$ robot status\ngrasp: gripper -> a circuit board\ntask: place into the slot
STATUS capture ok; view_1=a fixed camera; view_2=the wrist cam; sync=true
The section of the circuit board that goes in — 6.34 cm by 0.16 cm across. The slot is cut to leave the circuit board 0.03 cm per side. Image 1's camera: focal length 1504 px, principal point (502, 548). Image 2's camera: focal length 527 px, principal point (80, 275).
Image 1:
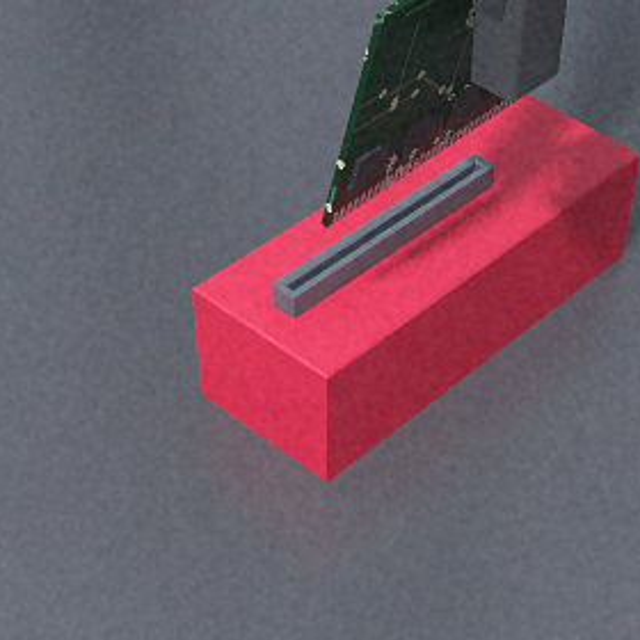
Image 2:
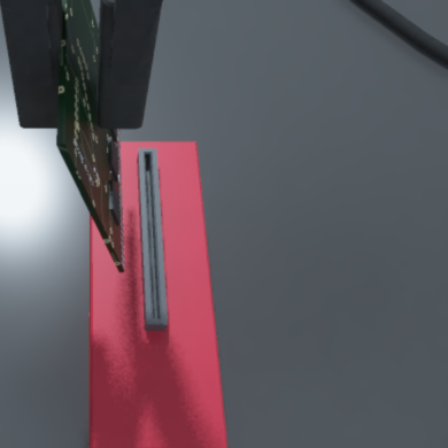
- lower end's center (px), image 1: (427, 156)
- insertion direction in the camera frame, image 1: [-0.08, 0.64, 0.76]
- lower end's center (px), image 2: (119, 177)
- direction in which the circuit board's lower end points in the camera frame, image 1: [-0.27, 0.46, 0.84]
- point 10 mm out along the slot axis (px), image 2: (155, 214)

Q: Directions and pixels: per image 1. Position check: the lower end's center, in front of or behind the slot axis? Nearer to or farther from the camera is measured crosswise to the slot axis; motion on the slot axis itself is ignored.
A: in front
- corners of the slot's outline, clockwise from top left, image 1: (288, 282), (473, 162), (480, 166), (295, 287)
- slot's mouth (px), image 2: (152, 229)

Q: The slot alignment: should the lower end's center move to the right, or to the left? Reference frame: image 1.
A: left

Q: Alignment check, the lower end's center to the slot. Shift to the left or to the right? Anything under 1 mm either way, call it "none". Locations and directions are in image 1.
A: left
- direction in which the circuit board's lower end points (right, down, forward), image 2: [0.27, 0.42, 0.87]
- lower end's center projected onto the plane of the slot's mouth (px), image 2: (114, 221)
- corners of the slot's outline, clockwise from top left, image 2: (145, 154), (150, 154), (160, 316), (153, 316)
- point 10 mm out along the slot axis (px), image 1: (390, 185)
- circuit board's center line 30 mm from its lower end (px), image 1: (463, 51)
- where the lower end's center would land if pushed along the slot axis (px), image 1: (422, 253)
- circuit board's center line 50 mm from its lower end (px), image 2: (71, 45)
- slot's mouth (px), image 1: (388, 221)

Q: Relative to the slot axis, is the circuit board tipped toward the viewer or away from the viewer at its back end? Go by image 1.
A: toward

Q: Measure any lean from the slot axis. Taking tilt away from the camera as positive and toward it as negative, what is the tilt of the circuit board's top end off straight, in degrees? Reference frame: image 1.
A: -11°
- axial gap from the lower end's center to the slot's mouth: 25.9 mm
